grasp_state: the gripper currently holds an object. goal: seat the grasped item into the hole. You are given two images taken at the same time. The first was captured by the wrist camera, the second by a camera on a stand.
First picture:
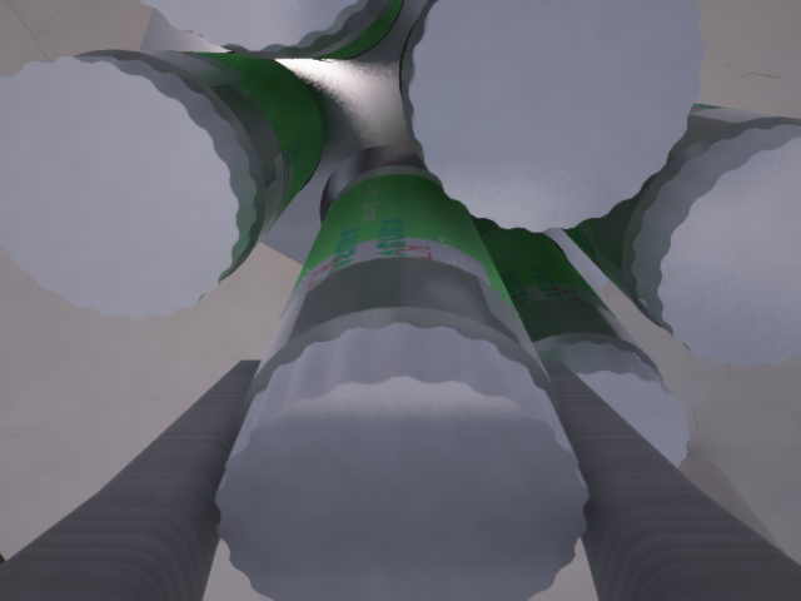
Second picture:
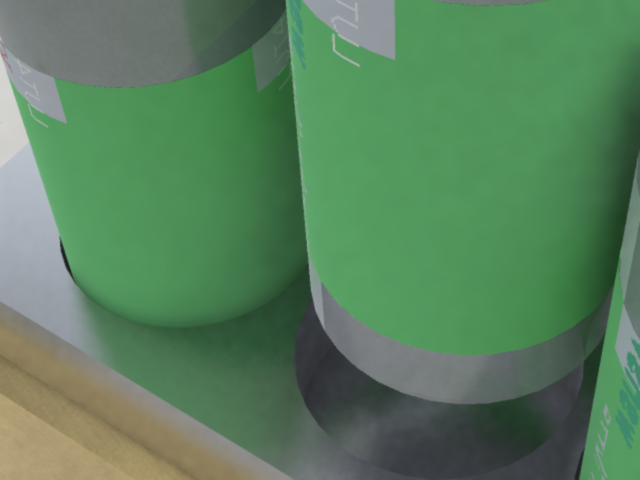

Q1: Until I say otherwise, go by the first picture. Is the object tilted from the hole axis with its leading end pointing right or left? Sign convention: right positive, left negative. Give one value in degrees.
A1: -1
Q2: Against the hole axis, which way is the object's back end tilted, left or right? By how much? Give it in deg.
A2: 1° right
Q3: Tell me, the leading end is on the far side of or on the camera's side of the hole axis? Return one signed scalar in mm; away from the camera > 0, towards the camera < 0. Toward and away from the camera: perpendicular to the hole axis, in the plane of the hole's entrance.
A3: +1
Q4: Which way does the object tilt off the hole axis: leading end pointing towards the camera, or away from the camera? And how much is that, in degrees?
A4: 0°
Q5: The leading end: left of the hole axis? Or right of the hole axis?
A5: right
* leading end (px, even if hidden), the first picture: (397, 239)
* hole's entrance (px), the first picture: (388, 215)
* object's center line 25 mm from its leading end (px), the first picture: (398, 267)
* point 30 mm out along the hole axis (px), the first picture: (385, 242)
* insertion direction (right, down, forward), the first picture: [0.00, -0.44, 0.90]
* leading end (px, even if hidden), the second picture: (462, 282)
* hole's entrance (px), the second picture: (437, 351)
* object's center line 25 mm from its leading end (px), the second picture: (467, 180)
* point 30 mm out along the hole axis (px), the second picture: (439, 245)
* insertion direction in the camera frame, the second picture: [0.05, 0.62, 0.78]
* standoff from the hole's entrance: 22 mm
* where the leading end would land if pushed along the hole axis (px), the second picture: (459, 358)
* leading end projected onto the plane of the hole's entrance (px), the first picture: (398, 219)
